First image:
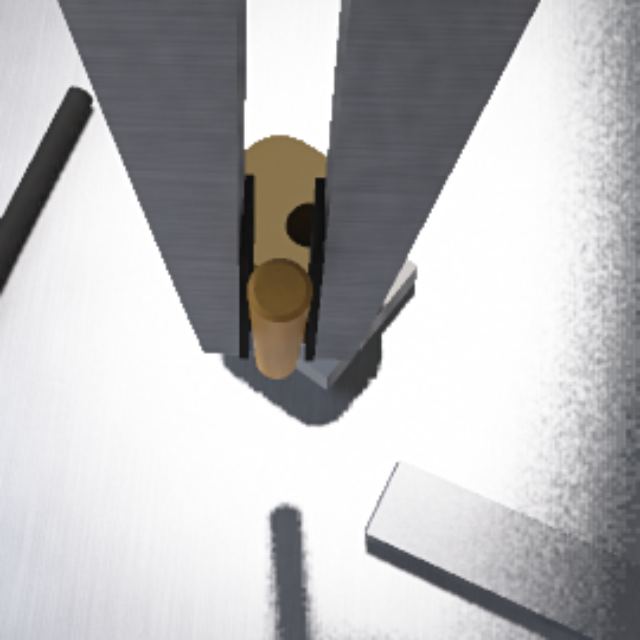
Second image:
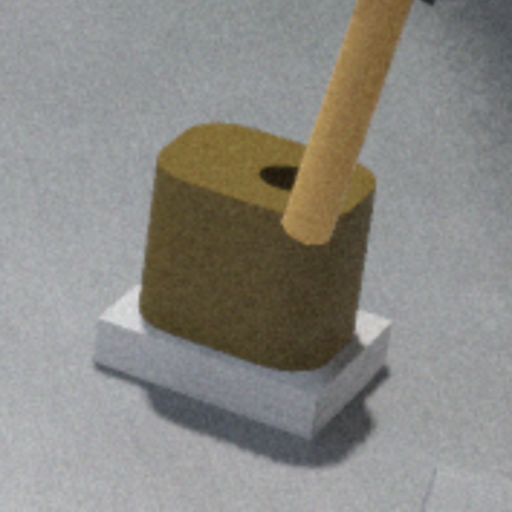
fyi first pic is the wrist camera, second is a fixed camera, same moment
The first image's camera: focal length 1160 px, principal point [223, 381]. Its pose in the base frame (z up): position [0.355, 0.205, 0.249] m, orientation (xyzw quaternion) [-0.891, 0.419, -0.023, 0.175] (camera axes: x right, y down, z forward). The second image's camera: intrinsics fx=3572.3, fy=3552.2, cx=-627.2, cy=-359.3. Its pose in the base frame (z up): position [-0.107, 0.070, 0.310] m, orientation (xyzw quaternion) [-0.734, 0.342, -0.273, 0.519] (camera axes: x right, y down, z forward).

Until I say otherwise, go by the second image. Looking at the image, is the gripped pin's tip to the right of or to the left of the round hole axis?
right
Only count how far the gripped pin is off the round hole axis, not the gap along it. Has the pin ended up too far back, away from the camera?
No
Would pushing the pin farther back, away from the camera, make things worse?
No
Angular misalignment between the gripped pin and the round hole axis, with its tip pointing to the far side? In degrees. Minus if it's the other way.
12
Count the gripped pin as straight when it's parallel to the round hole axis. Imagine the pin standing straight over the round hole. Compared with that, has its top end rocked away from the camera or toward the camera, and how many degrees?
Toward the camera, 12 degrees.
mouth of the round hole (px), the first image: [310, 224]
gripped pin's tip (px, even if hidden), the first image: [276, 358]
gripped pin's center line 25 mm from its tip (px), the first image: [277, 342]
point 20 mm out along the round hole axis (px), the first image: [306, 175]
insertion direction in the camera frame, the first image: [0.11, 0.33, 0.94]
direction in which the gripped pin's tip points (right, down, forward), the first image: [0.04, 0.09, 1.00]
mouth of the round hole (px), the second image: [289, 178]
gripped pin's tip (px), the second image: [305, 231]
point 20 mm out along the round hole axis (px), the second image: [304, 72]
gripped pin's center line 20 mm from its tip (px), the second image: [337, 138]
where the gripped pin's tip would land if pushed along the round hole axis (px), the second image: [301, 262]
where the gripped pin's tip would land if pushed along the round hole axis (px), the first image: [278, 368]
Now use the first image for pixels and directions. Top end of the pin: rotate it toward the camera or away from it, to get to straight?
Away
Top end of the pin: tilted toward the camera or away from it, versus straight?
Toward
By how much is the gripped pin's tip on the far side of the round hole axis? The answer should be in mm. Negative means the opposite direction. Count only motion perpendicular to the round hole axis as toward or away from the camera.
-30
